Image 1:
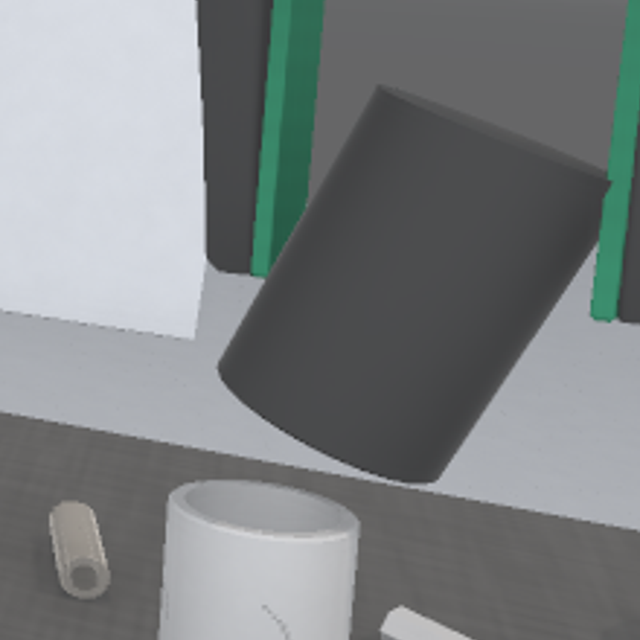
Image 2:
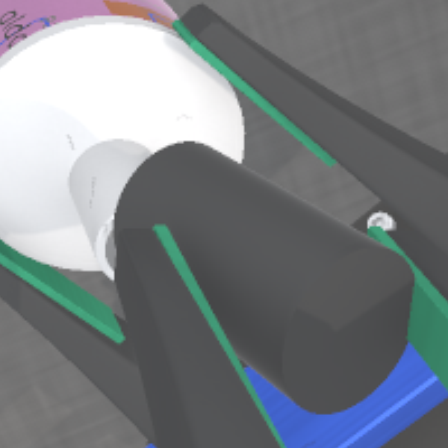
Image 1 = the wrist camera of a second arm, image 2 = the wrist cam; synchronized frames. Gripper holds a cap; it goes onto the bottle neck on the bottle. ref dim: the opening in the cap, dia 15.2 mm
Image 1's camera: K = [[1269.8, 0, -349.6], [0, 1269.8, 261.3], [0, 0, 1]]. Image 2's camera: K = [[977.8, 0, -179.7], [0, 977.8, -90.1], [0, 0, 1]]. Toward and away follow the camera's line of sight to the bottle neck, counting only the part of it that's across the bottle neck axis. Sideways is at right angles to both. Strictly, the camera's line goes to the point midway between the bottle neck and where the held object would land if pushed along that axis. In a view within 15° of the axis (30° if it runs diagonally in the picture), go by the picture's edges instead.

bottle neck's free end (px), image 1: (261, 506)
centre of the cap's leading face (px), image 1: (323, 419)
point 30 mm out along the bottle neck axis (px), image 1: (291, 127)
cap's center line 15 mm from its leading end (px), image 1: (420, 262)
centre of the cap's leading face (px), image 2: (172, 209)
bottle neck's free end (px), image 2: (147, 247)
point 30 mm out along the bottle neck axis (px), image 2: (234, 429)
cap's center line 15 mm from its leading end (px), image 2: (265, 272)
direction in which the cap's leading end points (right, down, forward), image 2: [-0.36, -0.19, 0.91]
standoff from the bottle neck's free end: 5.4 mm
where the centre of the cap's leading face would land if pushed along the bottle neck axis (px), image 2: (158, 184)
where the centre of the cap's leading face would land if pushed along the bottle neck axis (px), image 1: (317, 481)
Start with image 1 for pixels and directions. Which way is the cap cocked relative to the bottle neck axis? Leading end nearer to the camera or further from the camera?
further
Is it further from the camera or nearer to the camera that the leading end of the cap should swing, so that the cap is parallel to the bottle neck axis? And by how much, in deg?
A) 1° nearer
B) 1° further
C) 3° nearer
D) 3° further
C
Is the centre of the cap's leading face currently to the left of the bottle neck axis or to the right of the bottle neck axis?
right
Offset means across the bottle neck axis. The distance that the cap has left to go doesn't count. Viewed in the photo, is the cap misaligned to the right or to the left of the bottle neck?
Right
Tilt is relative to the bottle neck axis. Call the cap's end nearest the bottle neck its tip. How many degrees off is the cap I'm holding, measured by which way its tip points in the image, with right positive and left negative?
-23°
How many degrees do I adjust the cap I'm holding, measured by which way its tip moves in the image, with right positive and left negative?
23°
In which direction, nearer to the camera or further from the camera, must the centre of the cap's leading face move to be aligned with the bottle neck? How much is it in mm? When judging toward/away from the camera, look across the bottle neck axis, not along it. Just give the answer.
8.8 mm nearer
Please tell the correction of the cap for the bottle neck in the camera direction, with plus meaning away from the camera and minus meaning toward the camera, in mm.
-8.8 mm
